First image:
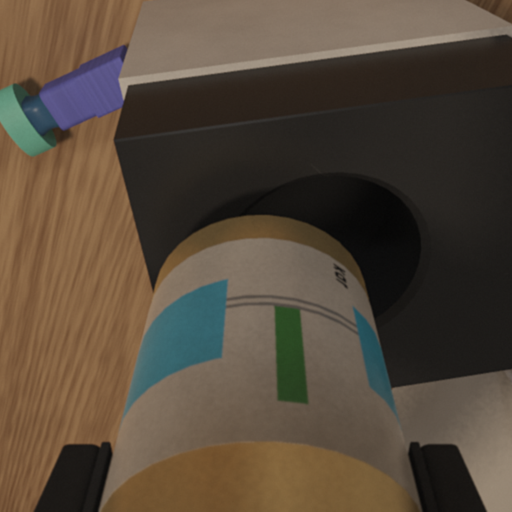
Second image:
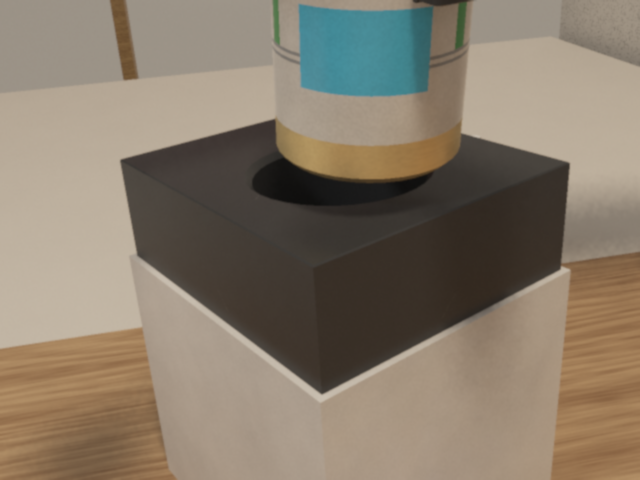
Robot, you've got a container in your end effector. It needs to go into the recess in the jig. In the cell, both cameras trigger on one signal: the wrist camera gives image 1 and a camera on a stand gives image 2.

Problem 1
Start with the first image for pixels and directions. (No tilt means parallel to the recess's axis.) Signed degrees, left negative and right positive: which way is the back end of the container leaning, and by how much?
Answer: -6°

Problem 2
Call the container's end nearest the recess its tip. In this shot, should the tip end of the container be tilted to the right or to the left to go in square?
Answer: It should be tilted to the left.

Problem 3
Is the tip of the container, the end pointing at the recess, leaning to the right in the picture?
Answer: Yes

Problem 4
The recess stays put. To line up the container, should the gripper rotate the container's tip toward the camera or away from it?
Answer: Rotate the tip 2° toward the camera.

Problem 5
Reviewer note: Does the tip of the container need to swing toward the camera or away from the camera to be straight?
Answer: The tip needs to swing 2° toward the camera.

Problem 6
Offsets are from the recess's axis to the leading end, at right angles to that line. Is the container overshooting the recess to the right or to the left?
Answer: left

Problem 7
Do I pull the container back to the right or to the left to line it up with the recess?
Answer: right

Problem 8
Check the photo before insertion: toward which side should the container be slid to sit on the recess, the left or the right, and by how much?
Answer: The right, 17 mm

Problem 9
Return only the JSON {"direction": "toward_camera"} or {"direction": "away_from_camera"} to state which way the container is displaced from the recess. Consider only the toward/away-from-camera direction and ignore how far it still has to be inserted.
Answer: {"direction": "toward_camera"}

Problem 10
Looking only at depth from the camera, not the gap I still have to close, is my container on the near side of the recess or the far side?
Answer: It's on the near side.

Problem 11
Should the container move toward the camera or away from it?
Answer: away
